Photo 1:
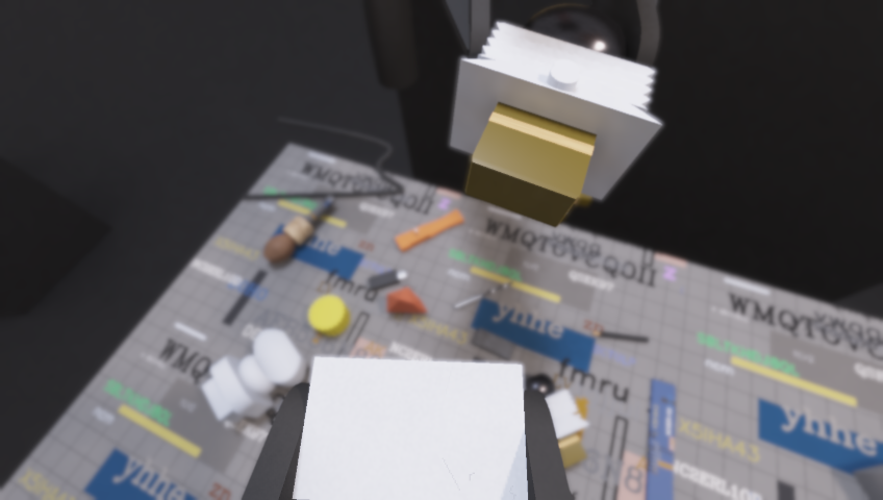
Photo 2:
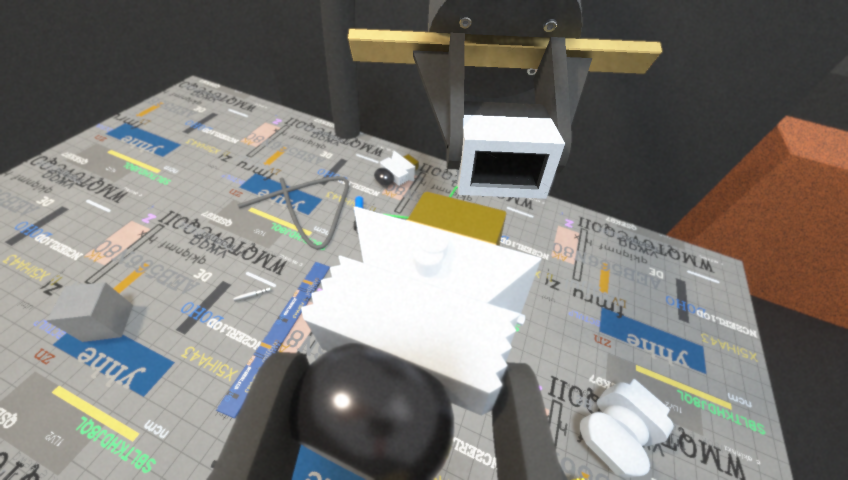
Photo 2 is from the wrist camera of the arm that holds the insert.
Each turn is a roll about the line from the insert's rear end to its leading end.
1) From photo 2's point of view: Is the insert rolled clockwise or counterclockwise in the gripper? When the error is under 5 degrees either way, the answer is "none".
none
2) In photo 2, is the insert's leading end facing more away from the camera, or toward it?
Away
